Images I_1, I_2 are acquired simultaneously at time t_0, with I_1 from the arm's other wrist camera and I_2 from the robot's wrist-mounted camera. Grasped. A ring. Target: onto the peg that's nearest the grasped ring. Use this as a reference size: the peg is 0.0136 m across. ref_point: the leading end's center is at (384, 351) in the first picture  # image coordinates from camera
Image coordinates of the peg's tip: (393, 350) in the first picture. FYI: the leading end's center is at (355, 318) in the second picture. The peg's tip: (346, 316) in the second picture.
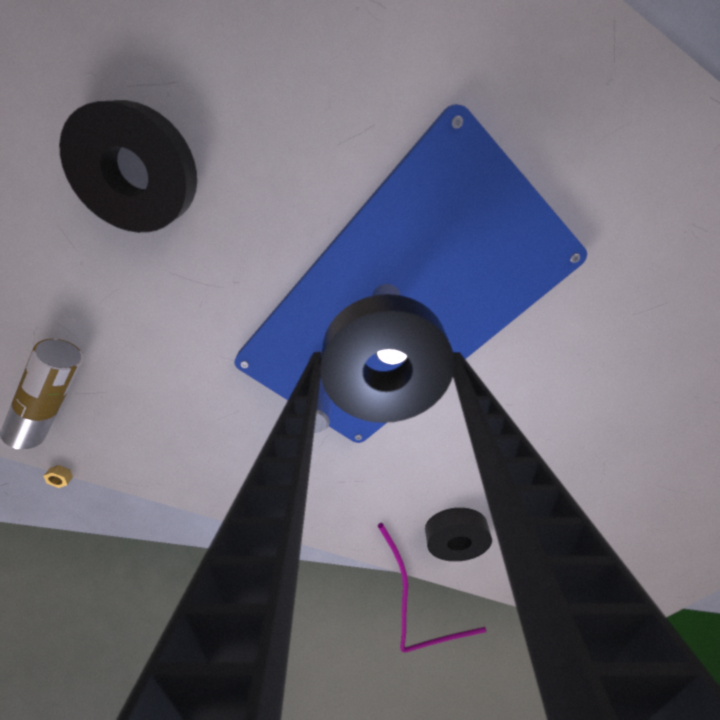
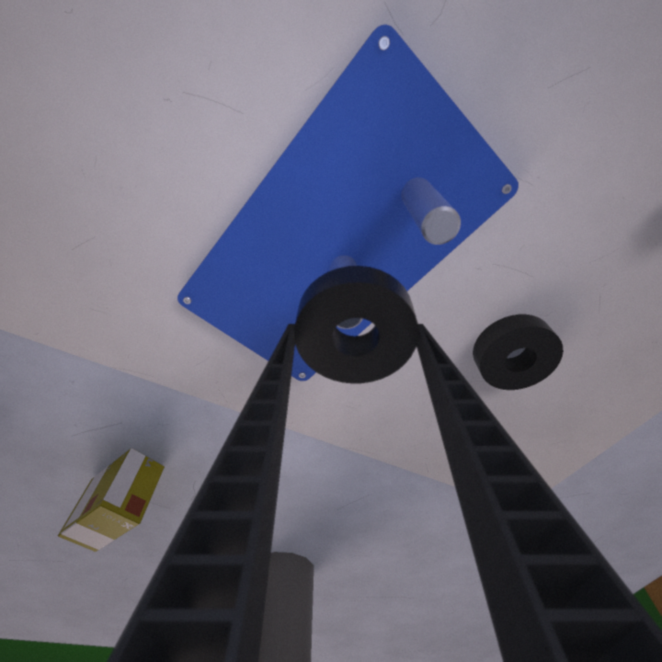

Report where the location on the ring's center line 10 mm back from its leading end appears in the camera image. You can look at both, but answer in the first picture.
(386, 366)
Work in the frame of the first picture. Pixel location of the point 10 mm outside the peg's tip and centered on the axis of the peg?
(394, 365)
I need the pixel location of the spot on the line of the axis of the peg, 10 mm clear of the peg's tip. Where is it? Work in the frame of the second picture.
(347, 330)
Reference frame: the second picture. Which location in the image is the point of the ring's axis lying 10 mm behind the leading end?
(355, 332)
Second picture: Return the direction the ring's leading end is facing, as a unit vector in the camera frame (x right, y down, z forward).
[0.03, -0.57, 0.82]
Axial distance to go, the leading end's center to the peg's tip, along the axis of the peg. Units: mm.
1.0 mm
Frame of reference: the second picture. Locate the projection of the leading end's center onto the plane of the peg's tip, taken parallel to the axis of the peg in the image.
(355, 316)
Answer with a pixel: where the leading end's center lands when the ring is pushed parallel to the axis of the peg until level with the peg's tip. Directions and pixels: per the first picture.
(384, 350)
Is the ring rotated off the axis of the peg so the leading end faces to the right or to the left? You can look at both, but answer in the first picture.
left
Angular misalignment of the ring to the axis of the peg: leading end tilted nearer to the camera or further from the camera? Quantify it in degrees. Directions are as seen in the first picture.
1° further
